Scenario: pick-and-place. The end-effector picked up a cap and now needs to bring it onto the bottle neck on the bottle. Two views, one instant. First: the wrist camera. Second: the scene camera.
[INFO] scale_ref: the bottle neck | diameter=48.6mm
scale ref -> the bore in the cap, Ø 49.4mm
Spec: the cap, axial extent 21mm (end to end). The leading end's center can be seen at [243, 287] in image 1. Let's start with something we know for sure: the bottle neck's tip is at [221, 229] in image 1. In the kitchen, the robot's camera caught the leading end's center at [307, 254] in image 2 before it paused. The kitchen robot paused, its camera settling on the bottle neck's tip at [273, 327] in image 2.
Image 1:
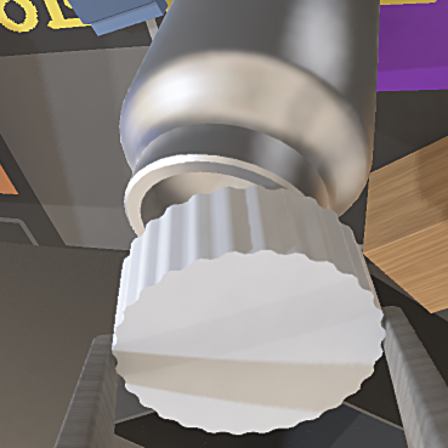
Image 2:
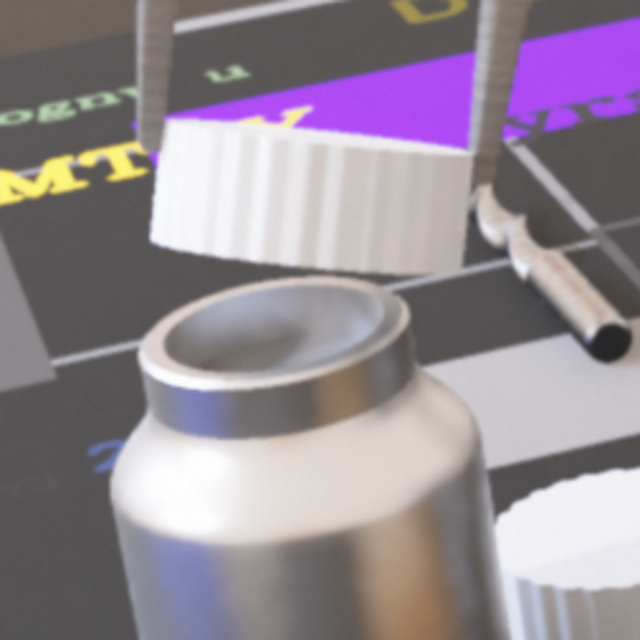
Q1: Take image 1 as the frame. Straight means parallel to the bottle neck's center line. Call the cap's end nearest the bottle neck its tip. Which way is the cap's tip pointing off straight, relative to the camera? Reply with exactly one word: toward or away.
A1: away

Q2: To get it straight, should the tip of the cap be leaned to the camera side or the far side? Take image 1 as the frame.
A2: Lean it 19° to the camera side.

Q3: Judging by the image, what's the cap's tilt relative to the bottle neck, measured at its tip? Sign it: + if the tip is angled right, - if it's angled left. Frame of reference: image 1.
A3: -12°

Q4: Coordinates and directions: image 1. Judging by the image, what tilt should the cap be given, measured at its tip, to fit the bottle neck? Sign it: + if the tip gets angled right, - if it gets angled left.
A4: 12°

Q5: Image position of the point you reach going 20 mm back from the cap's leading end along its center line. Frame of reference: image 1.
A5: [250, 352]

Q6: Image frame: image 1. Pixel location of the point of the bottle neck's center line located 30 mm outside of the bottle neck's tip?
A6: [189, 340]

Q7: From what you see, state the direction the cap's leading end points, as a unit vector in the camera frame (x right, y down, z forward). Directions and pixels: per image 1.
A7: [-0.01, -0.43, 0.90]

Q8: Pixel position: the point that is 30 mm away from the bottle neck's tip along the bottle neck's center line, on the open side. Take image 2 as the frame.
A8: [246, 170]

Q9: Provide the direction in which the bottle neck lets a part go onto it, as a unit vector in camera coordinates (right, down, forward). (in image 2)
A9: [0.12, 0.92, 0.38]

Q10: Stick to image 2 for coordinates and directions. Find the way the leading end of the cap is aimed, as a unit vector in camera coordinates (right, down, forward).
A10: [-0.11, 0.99, 0.08]

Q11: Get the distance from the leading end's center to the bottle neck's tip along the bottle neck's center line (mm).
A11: 13.5 mm

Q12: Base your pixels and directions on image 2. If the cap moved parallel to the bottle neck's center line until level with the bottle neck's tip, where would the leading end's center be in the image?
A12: [318, 324]

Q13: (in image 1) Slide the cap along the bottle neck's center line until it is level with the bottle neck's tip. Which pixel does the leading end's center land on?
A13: [255, 240]
